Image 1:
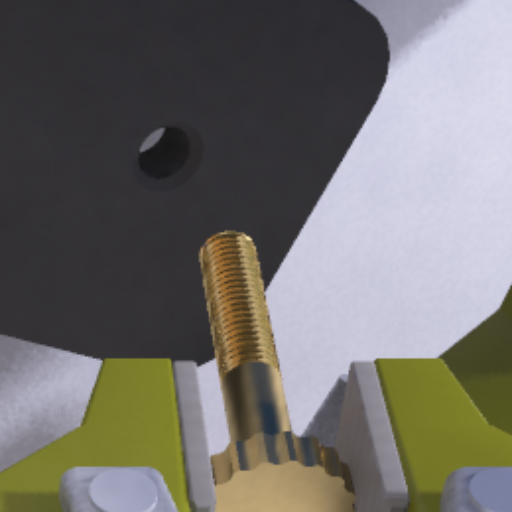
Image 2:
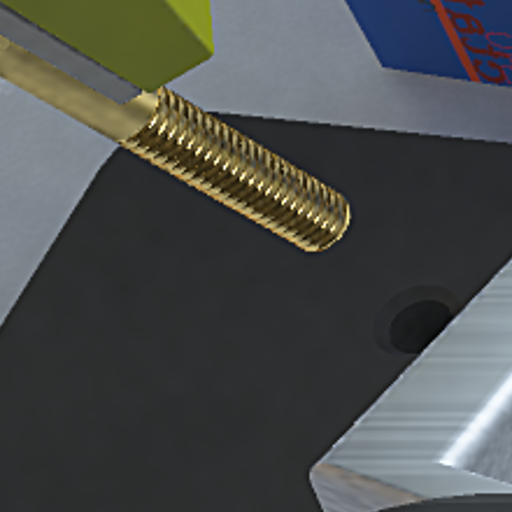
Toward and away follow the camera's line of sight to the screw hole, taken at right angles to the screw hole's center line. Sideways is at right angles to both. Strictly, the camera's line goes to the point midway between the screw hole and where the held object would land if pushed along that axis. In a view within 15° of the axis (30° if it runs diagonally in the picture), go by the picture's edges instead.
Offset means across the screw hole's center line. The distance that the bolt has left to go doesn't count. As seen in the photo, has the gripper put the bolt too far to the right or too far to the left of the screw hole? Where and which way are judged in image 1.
It has put it too far to the left.
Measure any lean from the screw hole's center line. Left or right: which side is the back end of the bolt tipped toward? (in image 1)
Left
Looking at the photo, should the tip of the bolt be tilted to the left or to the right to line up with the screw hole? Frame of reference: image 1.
To the left.
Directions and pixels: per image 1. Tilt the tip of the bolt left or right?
Left
